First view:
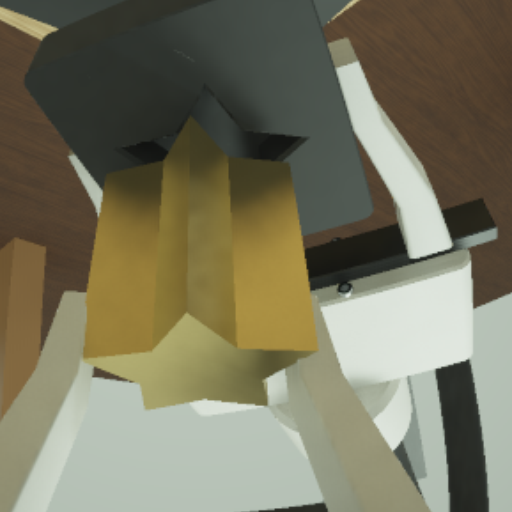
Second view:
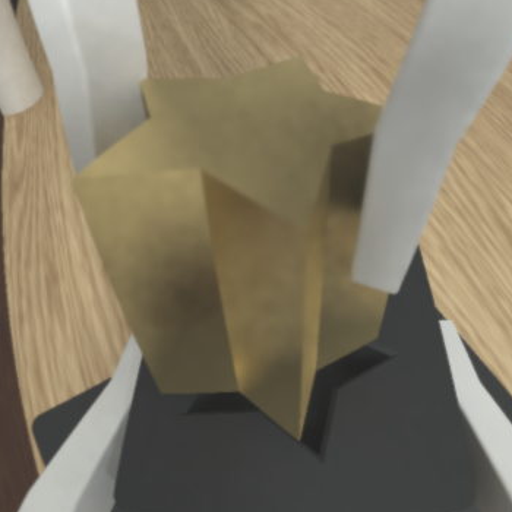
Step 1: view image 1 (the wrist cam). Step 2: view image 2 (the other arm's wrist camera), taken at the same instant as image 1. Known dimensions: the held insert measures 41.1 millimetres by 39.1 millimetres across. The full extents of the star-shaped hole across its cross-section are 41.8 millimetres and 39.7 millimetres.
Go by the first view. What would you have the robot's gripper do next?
Shift the held insert 0.0032 m right and 0.0014 m closer to the camera. Then slide it straight in.
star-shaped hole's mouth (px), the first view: [212, 166]
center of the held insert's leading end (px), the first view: [199, 189]
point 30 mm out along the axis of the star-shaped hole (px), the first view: [214, 270]
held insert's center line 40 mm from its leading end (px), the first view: [199, 344]
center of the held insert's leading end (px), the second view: [263, 338]
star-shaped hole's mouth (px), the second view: [282, 355]
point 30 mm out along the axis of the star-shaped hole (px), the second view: [278, 248]
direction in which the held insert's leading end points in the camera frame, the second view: [-0.01, 0.76, 0.65]
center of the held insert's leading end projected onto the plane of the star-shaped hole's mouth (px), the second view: [264, 355]
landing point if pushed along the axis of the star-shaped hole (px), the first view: [199, 170]
